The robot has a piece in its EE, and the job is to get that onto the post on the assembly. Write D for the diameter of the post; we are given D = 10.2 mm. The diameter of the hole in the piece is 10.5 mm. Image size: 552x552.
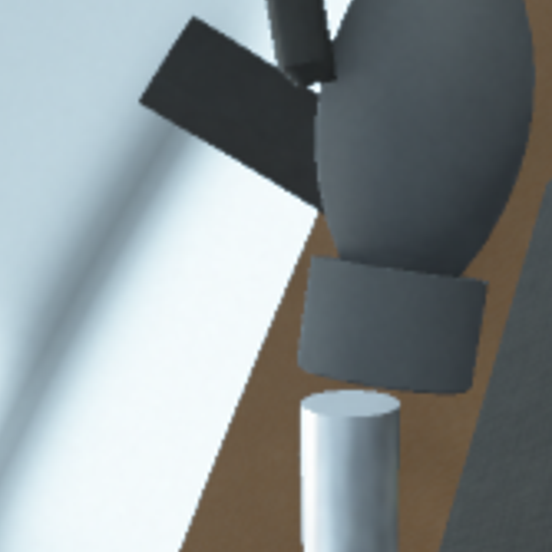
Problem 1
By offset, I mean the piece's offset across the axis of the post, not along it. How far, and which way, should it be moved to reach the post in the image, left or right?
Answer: 3 mm left
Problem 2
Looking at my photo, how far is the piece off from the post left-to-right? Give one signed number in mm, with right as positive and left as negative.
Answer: +3 mm
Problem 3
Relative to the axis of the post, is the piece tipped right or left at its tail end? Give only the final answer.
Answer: Right
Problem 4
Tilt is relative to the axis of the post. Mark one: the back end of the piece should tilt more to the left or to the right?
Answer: left
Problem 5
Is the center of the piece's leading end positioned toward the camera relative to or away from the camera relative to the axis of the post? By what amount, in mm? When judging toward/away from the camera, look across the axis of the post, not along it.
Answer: 11 mm toward
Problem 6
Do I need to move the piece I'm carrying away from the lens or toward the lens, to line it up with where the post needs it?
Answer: I need to move it away from the lens.
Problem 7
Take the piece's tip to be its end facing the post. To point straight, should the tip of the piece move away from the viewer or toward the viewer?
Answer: away
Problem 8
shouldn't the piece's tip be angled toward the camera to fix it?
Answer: no
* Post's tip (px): (350, 403)
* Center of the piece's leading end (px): (383, 377)
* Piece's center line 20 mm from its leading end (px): (417, 160)
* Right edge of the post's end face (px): (399, 403)
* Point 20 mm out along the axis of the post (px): (350, 208)
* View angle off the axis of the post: 74 degrees
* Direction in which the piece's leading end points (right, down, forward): [-0.15, 0.96, 0.24]
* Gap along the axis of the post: 6 mm
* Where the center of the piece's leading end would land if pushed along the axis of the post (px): (383, 436)
